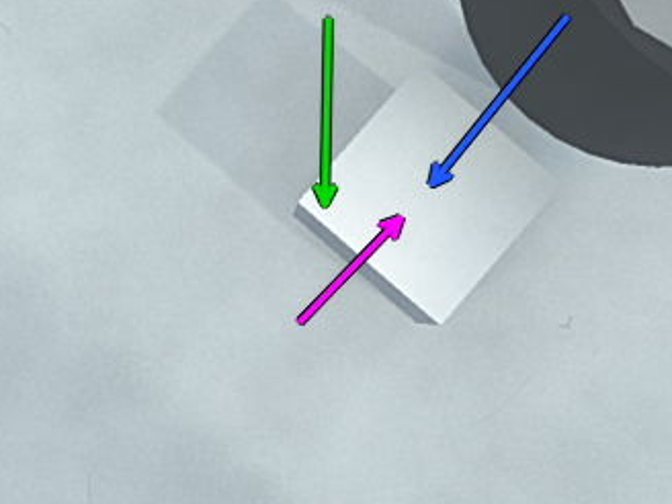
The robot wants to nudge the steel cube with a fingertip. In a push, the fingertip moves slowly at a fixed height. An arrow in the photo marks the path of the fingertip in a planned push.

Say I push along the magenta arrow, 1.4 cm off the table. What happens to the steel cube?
It slides along with almost no turn.
